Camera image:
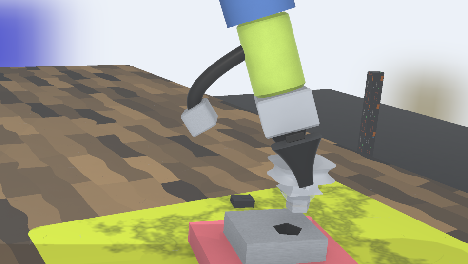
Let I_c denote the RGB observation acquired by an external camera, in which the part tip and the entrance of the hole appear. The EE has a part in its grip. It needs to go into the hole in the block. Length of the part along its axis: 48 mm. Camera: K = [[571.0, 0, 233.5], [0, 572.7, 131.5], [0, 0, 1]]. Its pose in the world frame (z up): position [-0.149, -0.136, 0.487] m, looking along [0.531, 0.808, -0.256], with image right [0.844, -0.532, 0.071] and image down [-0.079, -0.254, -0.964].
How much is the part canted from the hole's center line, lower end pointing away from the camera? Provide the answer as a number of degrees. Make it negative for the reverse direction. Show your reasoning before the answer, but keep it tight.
If it were straight, the part would be seen about 68° from end-on
It's seen about 70° from end-on
Its back end leans 70 - 68 = 2° further from the camera, so its lower end points nearer to the camera
=> -2

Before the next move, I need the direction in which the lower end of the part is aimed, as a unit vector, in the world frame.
[0.01, -0.04, -1.00]

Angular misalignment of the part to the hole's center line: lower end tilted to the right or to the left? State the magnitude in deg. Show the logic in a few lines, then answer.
Lower end at (297, 209)
10 mm back along its center line: (298, 199)
If it were straight, that would be at (299, 199)
The difference has a component of 0.3 px to the left
At about 1.06 px/mm, that's 0.3 / 1.06 = 0.3 mm
Its back end leans asin(0.3 / 10) = 2° that way, so its lower end points to the right
=> right, 2°

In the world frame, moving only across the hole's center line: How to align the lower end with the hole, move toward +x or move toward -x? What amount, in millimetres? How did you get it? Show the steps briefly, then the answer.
Move to the right ≈ -7.5 mm, along [0.76, -0.65, 0.00]
Move further from the camera ≈ -18.7 mm, along [0.65, 0.76, 0.00]
x: -7.5 × 0.76 + -18.7 × 0.65 = -17.9 mm
=> -x, 17.9 mm

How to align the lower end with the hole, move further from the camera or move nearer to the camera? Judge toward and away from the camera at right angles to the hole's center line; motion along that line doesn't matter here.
nearer

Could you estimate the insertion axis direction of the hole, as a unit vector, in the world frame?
[0.00, 0.00, -1.00]

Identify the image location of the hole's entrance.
(287, 229)

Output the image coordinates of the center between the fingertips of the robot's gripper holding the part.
(302, 178)

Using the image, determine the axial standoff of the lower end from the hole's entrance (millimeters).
13.4 mm

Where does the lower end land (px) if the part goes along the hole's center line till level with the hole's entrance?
(296, 222)
